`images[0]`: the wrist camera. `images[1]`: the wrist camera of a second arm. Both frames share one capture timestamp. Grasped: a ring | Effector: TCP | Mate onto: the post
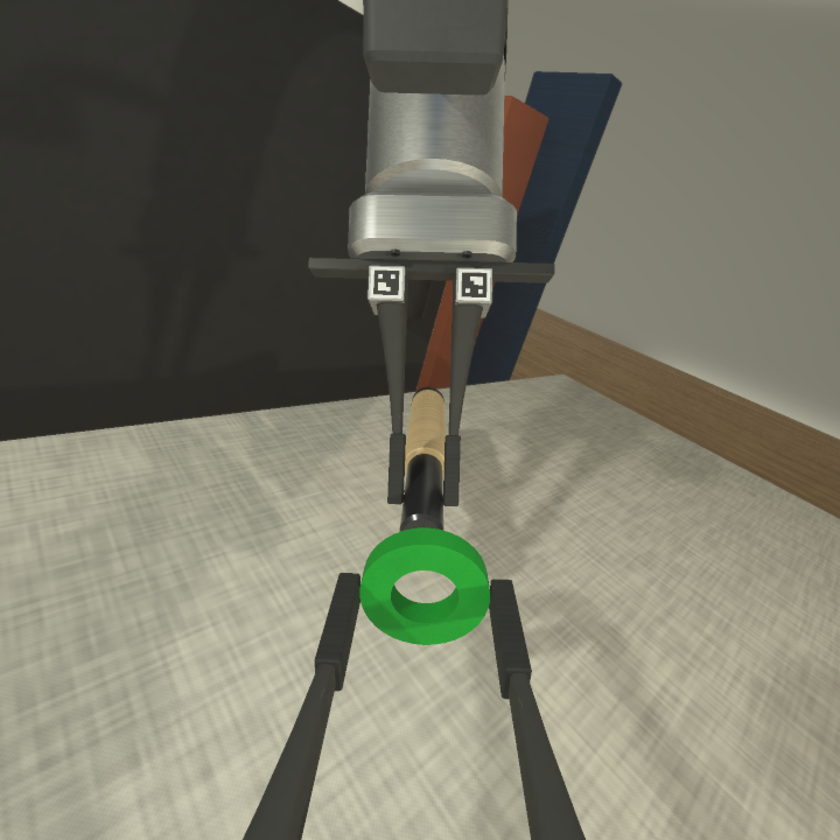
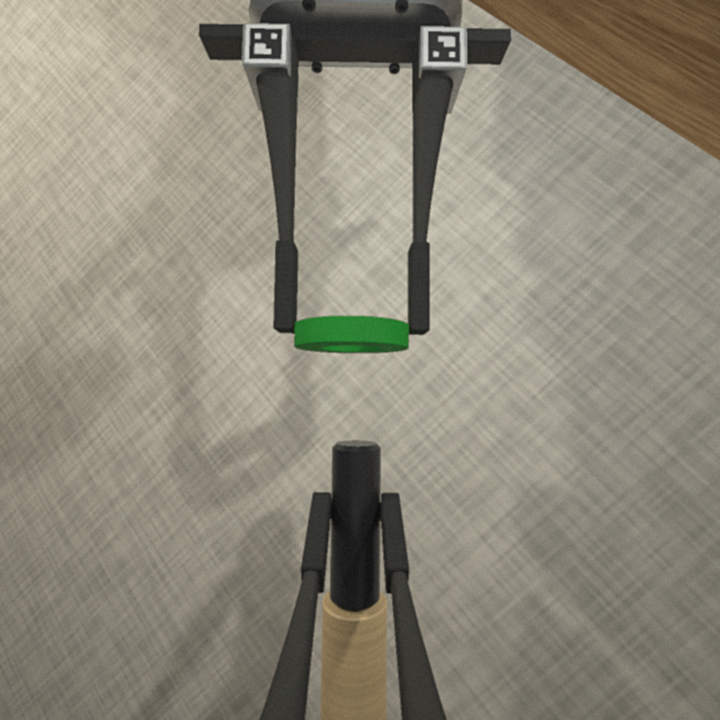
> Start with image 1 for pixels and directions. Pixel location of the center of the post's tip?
(421, 534)

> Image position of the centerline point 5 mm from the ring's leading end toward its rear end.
(424, 589)

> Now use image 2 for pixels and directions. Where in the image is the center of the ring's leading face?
(351, 348)

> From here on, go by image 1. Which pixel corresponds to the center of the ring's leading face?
(425, 578)

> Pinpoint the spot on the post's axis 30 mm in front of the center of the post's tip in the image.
(419, 584)

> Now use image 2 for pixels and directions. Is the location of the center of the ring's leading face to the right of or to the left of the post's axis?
Left

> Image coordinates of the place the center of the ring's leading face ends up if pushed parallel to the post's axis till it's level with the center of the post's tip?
(350, 446)

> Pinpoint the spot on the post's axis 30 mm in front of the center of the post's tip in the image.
(357, 368)

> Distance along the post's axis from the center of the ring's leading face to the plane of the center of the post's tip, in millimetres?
37.0 mm

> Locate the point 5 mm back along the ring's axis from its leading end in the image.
(351, 335)

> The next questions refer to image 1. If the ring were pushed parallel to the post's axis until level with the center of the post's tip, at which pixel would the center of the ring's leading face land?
(427, 516)

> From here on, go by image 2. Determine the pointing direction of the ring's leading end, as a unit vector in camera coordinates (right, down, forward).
[-0.01, 1.00, -0.07]

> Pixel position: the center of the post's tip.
(356, 443)

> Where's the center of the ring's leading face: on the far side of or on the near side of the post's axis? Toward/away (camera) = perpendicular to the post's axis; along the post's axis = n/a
Near side

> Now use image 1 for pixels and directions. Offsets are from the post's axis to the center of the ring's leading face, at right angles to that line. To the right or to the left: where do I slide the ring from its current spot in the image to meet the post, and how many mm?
To the left, 2.2 mm
